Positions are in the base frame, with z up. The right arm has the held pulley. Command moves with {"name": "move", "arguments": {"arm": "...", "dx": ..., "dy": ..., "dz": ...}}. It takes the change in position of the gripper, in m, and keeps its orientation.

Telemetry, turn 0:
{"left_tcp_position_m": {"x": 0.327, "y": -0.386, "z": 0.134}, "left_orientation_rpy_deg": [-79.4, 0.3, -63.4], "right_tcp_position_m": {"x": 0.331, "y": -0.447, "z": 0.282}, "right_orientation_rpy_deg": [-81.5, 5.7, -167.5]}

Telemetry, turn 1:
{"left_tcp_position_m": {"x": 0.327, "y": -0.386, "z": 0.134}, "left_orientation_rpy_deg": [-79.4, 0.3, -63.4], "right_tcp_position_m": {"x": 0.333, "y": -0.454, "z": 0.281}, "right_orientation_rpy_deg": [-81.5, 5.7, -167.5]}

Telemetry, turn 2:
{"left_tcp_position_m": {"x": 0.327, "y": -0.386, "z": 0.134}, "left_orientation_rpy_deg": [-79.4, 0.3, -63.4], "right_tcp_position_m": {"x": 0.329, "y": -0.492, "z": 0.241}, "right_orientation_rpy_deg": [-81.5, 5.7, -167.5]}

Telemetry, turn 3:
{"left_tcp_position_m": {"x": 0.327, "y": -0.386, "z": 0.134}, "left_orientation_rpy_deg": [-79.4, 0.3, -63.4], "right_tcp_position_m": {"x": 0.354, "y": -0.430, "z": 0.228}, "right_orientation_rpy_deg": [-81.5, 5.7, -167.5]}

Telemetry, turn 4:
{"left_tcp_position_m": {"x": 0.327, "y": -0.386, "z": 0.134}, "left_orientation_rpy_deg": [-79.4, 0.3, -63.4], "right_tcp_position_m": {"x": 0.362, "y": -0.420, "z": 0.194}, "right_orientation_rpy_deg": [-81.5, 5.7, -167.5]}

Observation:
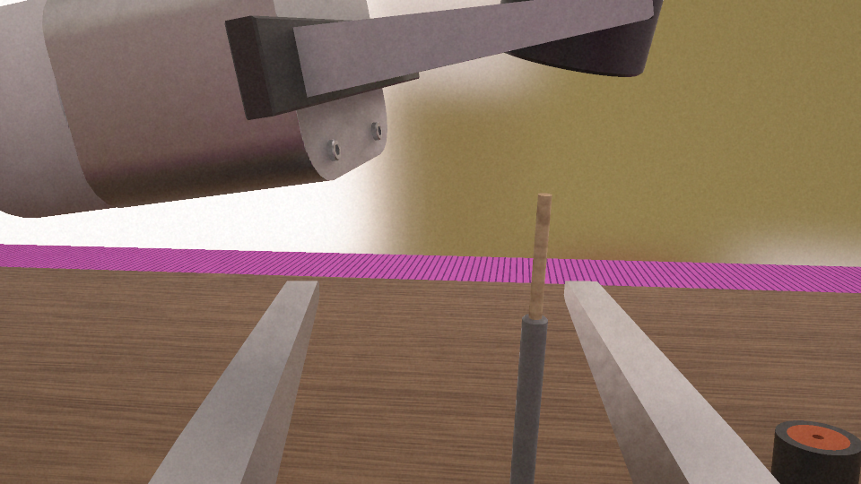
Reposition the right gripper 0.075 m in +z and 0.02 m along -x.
{"name": "move", "arguments": {"arm": "right", "dx": -0.020, "dy": 0.000, "dz": 0.075}}

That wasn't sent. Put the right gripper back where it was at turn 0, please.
{"name": "move", "arguments": {"arm": "right", "dx": -0.031, "dy": -0.027, "dz": 0.088}}
